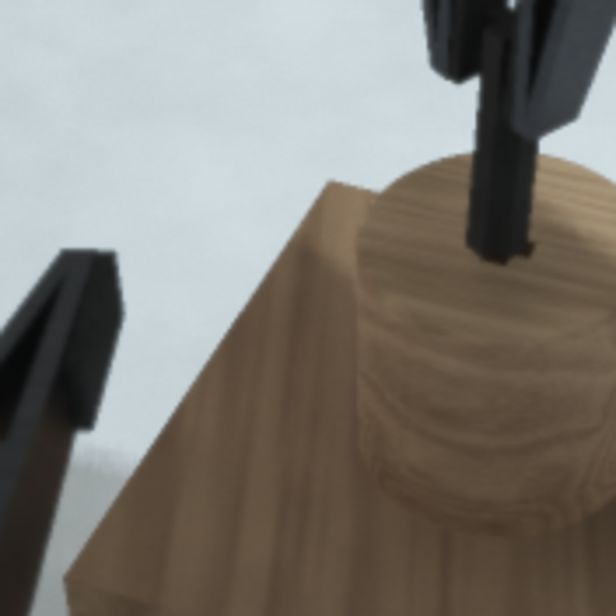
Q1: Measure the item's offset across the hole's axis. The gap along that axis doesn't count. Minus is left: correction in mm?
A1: 0.8 mm
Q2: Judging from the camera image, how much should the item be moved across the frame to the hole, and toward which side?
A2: 0.8 mm toward the right
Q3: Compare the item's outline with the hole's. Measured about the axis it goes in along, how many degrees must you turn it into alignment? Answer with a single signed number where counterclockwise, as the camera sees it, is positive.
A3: +29 degrees
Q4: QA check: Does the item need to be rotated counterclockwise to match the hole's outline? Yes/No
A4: Yes
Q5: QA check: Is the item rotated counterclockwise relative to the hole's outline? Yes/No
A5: No
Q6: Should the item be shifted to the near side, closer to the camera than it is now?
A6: No
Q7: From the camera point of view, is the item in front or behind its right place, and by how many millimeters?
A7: In front, 2.7 mm
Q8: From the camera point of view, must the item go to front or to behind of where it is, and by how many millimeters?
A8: To behind, 2.7 mm
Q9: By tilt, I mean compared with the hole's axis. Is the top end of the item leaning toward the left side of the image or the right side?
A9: Right side
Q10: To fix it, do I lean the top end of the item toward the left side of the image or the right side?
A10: Left side
